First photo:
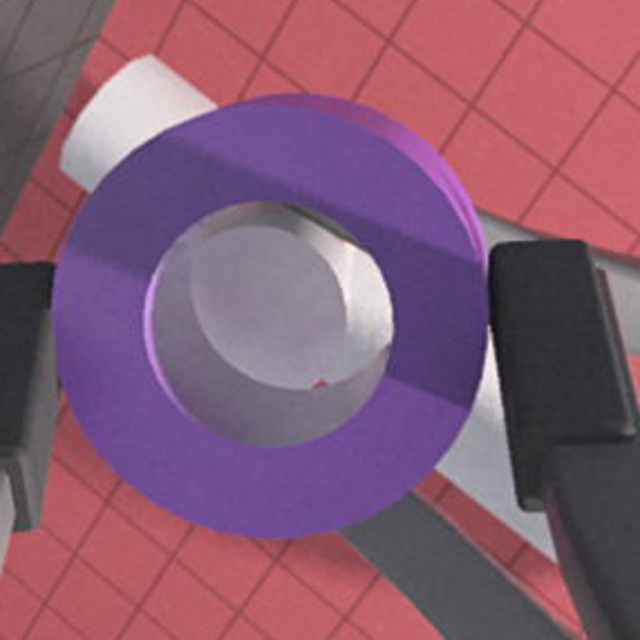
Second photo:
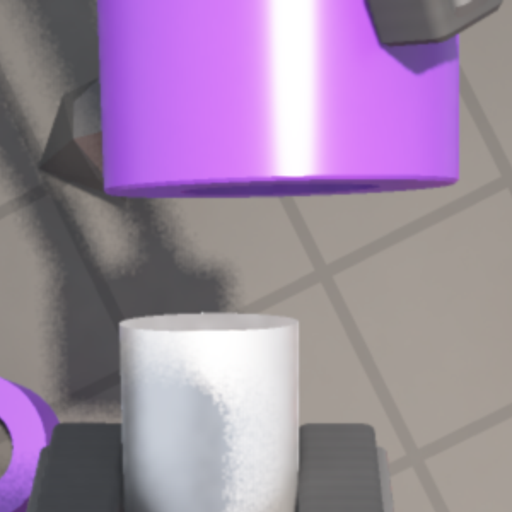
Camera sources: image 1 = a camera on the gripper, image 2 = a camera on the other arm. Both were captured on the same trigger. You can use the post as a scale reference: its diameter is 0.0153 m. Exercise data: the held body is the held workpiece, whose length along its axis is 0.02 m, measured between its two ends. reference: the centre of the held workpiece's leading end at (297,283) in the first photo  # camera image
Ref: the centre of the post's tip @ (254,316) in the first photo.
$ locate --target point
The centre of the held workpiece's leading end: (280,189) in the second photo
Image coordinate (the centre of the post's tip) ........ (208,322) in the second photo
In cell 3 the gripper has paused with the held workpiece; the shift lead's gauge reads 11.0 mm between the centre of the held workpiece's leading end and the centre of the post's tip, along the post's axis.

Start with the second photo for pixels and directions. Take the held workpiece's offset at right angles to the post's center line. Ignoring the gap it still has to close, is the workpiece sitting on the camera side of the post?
Yes
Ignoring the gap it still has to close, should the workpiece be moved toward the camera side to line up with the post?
No
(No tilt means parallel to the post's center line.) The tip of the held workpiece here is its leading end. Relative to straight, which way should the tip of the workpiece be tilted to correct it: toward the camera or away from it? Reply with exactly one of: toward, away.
away
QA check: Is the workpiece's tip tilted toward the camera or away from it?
The tip is tilted 3° toward the camera.
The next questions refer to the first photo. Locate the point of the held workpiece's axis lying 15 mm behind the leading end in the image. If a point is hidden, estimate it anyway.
(276,313)
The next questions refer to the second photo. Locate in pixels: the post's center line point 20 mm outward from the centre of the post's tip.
(205,79)
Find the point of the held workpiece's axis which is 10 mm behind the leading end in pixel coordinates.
(277,65)
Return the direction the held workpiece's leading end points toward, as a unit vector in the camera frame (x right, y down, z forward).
[0.03, 0.99, 0.16]
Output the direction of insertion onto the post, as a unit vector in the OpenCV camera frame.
[0.01, 0.98, 0.22]
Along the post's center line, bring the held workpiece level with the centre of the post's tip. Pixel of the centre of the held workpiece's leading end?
(280,322)
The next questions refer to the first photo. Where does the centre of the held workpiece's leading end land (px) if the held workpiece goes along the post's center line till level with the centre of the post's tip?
(302,261)
